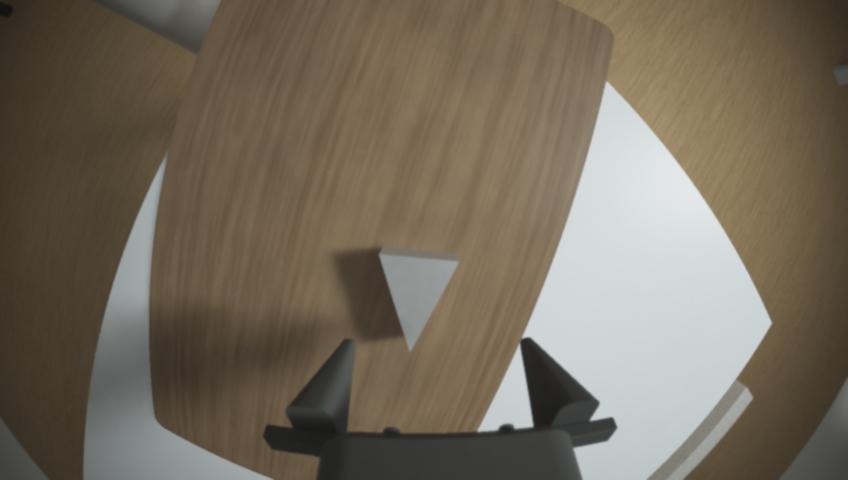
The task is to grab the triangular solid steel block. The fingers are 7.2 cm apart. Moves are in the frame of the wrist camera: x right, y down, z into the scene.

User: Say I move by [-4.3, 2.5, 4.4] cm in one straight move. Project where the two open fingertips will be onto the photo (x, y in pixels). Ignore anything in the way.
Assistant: [299, 359] and [422, 364]

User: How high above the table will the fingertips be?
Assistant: 2.3 cm

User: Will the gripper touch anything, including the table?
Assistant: No.
